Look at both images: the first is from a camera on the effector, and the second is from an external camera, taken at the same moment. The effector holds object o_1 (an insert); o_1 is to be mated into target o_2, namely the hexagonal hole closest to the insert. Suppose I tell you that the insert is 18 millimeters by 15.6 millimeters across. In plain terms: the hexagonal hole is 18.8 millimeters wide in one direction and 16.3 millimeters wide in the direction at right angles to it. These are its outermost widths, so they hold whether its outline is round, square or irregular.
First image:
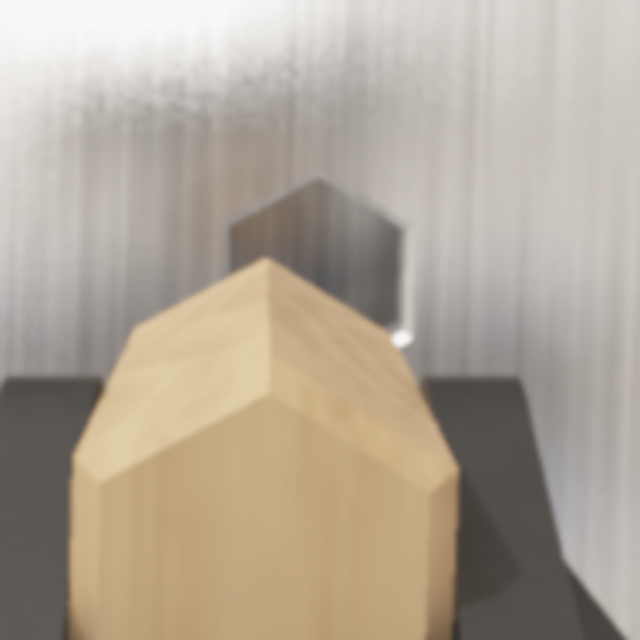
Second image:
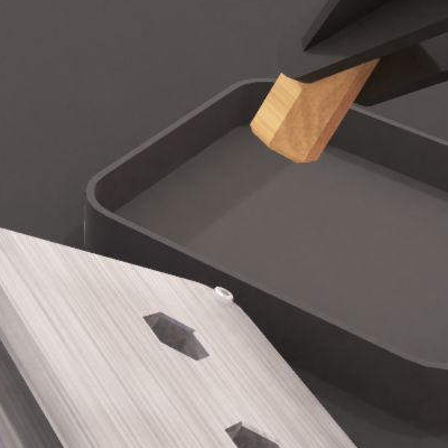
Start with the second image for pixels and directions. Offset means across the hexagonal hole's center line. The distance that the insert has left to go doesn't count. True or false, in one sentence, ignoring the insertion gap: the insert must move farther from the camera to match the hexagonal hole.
True, it must move farther from the camera.

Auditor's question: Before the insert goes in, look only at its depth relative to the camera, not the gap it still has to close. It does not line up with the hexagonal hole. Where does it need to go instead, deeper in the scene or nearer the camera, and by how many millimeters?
Deeper in the scene, 4 mm

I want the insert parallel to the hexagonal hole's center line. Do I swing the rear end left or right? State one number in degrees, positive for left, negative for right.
0
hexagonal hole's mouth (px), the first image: [316, 280]
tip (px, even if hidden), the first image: [262, 402]
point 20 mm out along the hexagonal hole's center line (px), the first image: [325, 310]
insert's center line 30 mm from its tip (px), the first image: [262, 526]
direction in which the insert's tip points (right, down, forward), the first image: [0.00, -0.04, 1.00]
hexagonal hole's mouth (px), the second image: [178, 335]
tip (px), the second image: [280, 146]
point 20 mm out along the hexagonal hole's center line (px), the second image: [219, 270]
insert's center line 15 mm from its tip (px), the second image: [313, 92]
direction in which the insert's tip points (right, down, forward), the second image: [-0.47, 0.84, 0.27]
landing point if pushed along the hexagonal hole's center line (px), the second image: [164, 334]
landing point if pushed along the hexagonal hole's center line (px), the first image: [258, 288]

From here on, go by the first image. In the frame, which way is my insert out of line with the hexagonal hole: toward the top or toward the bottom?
bottom

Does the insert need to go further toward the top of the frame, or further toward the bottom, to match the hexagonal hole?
Further toward the top
